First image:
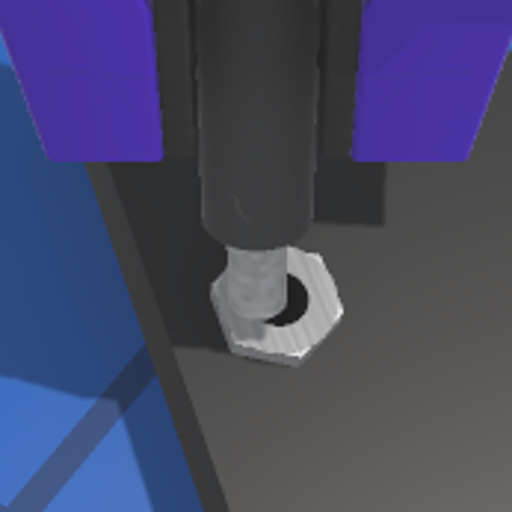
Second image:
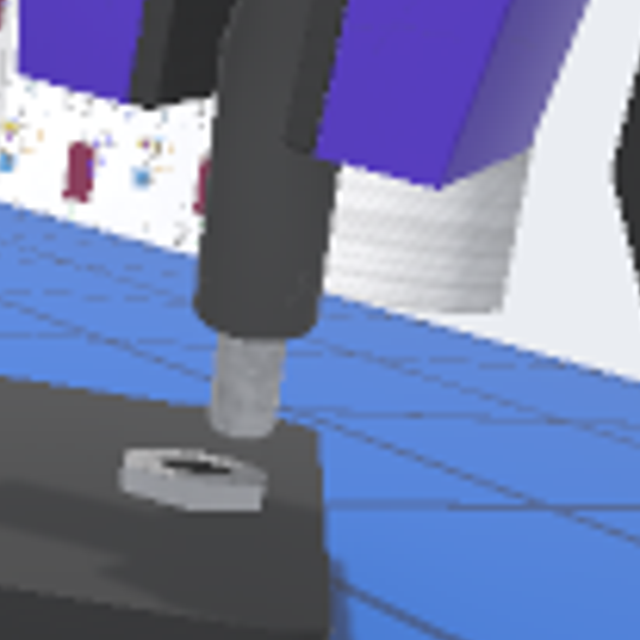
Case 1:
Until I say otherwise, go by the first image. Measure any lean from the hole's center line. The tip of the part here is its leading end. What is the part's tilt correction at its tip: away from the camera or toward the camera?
The tip needs 19° away from the camera.
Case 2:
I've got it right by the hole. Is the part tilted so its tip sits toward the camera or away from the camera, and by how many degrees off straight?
Tip toward the camera, 19°
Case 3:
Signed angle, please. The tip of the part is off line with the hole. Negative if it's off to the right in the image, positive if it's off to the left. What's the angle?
-10°
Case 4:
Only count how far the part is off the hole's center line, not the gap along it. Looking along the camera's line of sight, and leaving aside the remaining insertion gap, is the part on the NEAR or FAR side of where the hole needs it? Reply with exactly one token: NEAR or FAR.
NEAR
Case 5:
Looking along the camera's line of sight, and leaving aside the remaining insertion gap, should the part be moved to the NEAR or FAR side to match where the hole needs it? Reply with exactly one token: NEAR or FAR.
FAR
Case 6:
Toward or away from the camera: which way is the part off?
Toward the camera
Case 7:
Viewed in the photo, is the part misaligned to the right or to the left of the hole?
Left
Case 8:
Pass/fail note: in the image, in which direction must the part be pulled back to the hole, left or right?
Right
